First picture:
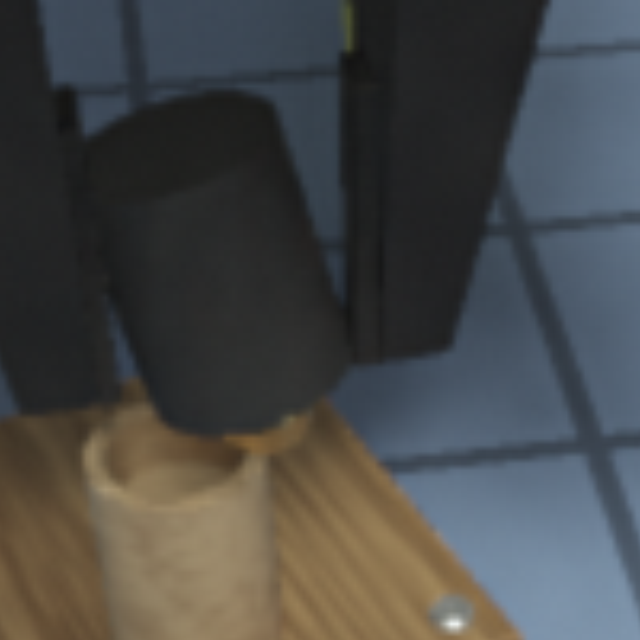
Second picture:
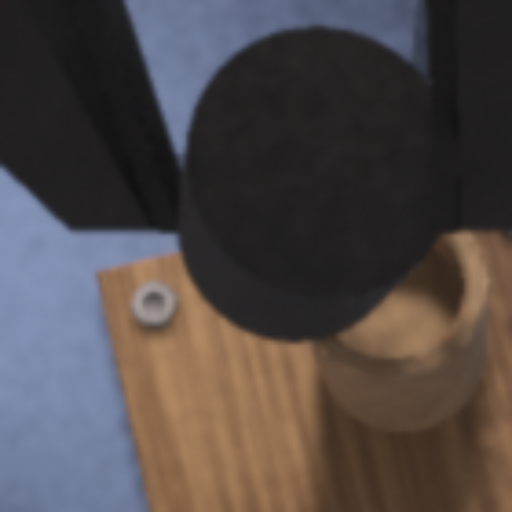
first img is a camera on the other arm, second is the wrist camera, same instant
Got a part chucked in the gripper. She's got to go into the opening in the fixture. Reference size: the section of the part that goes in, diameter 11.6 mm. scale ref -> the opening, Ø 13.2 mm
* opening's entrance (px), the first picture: (174, 449)
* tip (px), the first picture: (274, 434)
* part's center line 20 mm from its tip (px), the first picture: (207, 250)
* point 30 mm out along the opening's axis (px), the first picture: (137, 167)
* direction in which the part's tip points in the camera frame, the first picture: [0.22, 0.74, 0.63]
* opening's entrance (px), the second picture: (390, 284)
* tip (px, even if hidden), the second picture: (285, 244)
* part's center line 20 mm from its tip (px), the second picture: (309, 194)
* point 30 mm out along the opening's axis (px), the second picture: (367, 165)
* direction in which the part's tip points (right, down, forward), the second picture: [-0.21, 0.03, 0.98]
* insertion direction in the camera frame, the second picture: [0.00, 0.14, 0.99]
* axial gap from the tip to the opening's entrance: 2.1 mm
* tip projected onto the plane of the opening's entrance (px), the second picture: (287, 252)
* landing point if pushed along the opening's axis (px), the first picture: (276, 452)
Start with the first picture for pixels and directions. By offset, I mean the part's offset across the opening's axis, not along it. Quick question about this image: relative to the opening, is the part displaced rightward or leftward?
It's displaced rightward.
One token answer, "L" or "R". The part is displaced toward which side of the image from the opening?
R
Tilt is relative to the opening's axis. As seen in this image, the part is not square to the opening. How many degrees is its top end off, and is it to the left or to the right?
13 degrees, to the left
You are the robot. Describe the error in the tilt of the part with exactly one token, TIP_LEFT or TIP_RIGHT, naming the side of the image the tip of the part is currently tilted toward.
TIP_RIGHT
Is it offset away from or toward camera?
Toward
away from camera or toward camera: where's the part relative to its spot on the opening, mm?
toward camera, 2.1 mm
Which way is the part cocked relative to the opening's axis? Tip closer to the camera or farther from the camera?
closer
